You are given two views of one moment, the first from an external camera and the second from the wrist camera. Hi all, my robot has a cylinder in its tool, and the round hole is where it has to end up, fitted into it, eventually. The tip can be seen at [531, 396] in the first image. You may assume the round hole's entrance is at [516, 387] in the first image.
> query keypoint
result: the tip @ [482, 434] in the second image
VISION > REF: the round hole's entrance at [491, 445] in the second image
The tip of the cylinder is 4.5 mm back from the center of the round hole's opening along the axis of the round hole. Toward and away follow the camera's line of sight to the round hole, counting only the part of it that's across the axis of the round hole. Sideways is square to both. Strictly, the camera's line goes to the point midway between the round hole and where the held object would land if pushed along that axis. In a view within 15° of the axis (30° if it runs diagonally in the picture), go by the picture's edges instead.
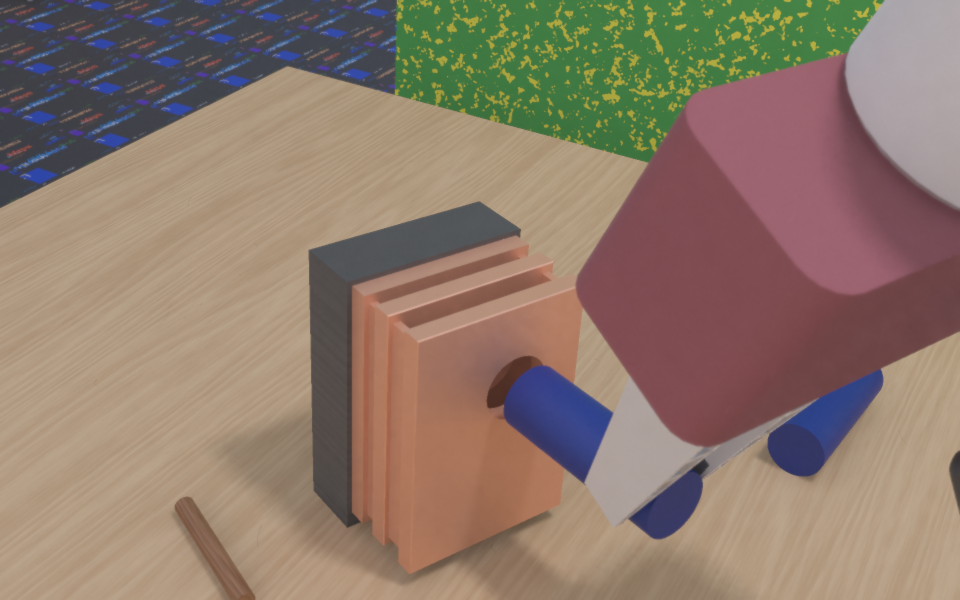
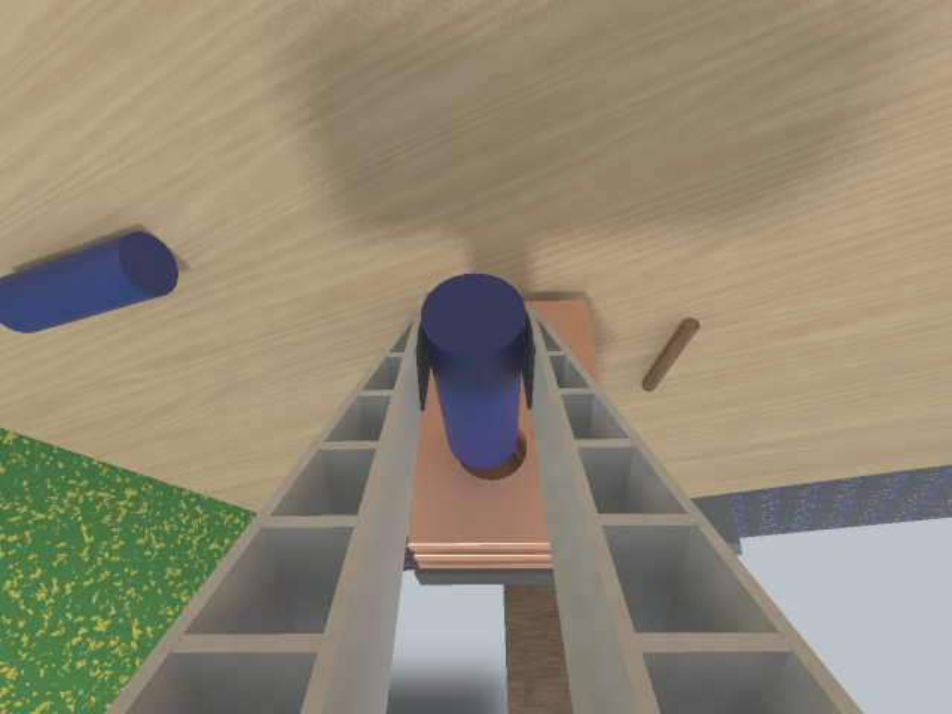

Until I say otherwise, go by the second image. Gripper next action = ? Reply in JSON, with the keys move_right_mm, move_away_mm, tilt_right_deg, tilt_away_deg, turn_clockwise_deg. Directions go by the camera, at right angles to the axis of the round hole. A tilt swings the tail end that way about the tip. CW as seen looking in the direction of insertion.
{"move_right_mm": 3.2, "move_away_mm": -1.9, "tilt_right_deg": 2, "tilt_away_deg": 0, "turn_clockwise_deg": 0}
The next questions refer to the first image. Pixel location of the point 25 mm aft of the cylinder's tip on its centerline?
[579, 433]
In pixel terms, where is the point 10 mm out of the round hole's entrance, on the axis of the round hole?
[534, 402]
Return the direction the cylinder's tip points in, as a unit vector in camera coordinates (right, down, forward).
[-0.62, -0.44, 0.65]
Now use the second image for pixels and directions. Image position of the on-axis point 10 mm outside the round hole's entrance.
[491, 433]
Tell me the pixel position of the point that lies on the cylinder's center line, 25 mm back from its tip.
[479, 400]
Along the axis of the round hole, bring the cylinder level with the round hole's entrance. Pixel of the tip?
[482, 440]
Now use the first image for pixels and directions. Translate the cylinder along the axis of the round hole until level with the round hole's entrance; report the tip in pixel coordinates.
[522, 389]
